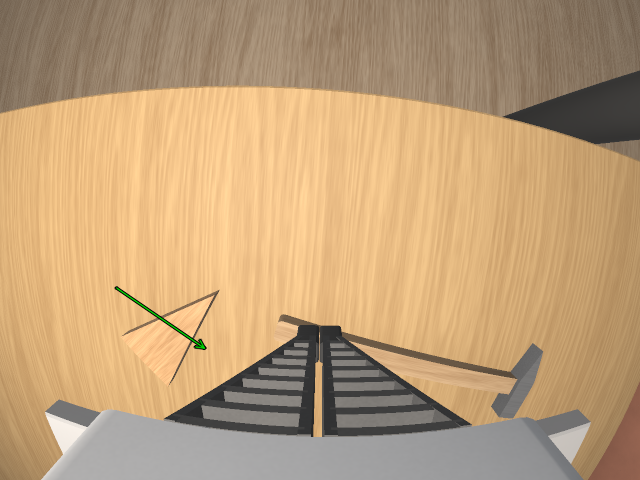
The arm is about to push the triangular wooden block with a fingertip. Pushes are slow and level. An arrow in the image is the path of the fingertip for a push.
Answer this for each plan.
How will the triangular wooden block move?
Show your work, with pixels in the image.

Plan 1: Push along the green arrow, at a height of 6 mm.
Center of mass: (167, 339)
Path: (116, 287) to (204, 348)
Looking along the push, its line passes 12 mm left of the center of mass.
Pushing on the left turns it clockwise.
Answer: It slides, and turns clockwise by about 40° (seen from above).
